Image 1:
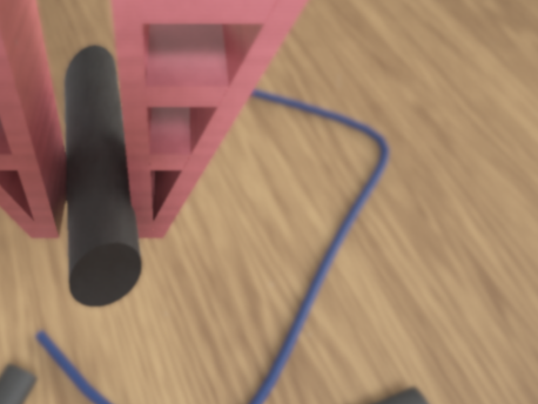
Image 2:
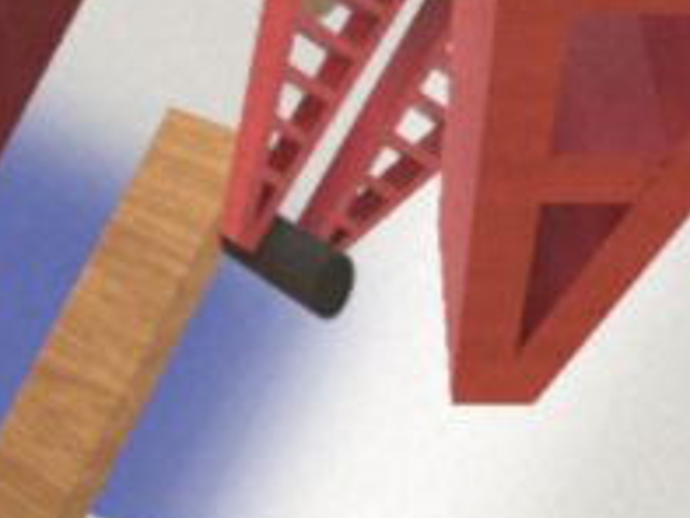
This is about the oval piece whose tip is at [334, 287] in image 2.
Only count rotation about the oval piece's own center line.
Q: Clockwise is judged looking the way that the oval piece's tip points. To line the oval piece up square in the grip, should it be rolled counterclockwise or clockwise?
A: Counterclockwise
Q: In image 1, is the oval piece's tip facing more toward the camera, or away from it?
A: Away
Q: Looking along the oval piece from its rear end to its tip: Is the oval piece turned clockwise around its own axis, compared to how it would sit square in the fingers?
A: Yes
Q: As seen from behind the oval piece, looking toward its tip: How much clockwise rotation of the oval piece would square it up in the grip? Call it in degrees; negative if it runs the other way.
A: -19
